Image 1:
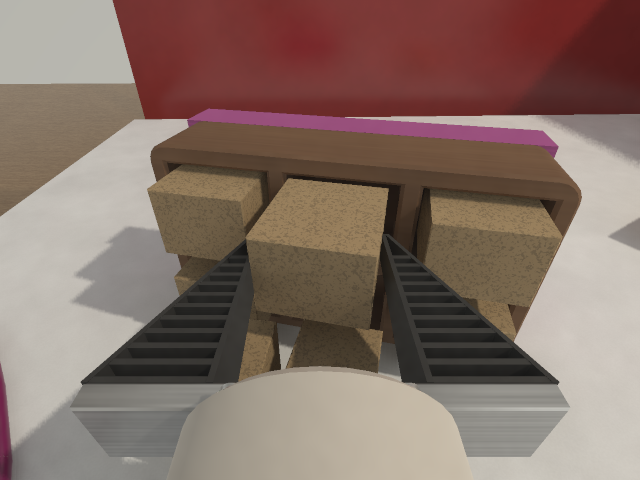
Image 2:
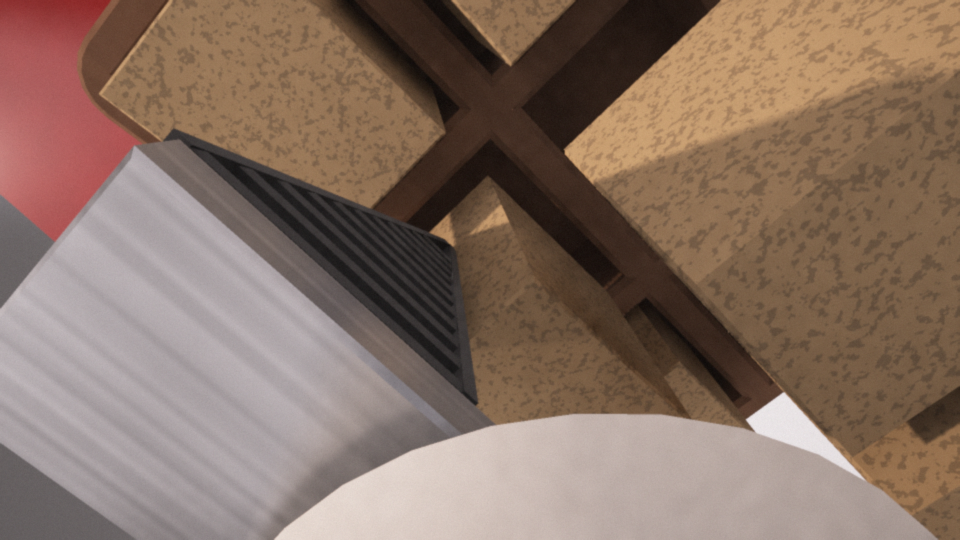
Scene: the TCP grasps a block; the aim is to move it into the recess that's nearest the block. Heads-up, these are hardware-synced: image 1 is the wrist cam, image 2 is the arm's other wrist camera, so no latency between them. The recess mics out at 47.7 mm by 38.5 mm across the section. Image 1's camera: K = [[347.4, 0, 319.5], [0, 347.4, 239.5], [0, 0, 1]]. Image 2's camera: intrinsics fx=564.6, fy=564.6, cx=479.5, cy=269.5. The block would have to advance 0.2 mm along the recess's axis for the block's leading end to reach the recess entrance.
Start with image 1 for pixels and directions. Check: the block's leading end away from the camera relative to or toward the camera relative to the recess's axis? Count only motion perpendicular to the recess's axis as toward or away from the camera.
toward
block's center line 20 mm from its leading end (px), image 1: [326, 242]
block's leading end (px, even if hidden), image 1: [336, 216]
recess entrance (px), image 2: [501, 272]
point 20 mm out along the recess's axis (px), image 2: [518, 318]
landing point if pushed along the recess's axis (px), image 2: [498, 283]
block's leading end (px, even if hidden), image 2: [499, 283]
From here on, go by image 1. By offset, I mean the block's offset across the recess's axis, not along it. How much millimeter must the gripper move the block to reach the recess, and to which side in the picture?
2.1 mm to the right
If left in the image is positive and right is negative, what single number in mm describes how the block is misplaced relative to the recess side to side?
+2.1 mm
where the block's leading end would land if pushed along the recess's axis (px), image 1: [336, 216]
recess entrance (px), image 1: [339, 221]
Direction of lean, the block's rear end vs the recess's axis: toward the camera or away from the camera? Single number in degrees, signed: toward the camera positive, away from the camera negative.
0
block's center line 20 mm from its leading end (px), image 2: [514, 331]
